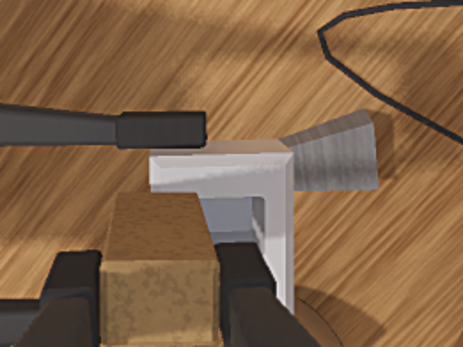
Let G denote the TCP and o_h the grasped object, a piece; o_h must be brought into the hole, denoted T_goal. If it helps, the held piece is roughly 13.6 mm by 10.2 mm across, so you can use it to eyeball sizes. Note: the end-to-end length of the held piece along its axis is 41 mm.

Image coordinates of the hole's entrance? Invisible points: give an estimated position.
(224, 228)
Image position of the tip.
(156, 221)
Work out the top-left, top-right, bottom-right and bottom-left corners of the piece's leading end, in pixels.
(119, 195), (193, 195), (192, 246), (119, 246)
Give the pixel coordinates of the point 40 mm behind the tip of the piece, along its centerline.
(160, 302)
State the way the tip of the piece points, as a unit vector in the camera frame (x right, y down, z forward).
[-0.08, -0.14, 0.99]
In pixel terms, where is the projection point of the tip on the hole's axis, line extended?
(224, 228)
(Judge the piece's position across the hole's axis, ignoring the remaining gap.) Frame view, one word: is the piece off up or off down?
up
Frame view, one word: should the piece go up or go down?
down
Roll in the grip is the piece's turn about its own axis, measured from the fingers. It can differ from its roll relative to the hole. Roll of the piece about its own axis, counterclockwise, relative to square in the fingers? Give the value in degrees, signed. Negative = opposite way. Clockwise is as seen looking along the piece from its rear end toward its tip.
-2.9
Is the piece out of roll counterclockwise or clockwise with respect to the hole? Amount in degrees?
Clockwise, 1.8 degrees
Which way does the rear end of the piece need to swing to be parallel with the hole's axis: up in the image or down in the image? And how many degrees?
0.0 degrees
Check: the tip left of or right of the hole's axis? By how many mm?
Left, 11 mm
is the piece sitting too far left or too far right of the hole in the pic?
too far left
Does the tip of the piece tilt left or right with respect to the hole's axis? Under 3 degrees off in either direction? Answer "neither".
neither
